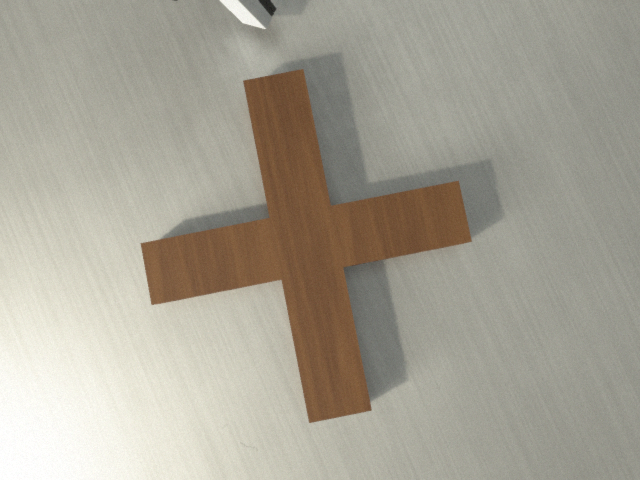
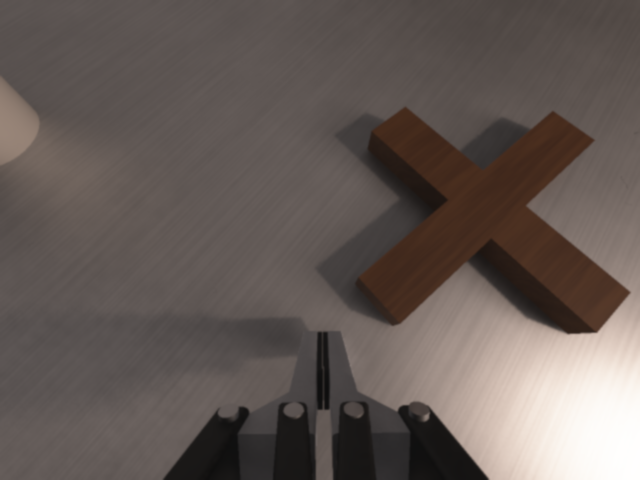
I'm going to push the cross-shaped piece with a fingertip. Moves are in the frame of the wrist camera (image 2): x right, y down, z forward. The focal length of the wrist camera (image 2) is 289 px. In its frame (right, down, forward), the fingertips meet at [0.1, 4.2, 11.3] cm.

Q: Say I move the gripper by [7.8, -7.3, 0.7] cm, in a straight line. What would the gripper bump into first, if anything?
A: The cross-shaped piece

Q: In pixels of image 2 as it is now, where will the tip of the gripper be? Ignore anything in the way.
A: [510, 164]

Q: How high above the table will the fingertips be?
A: 2.7 cm

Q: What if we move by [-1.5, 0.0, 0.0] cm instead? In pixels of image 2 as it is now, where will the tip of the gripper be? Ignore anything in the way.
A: [285, 347]

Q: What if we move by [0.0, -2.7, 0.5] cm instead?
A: [322, 276]
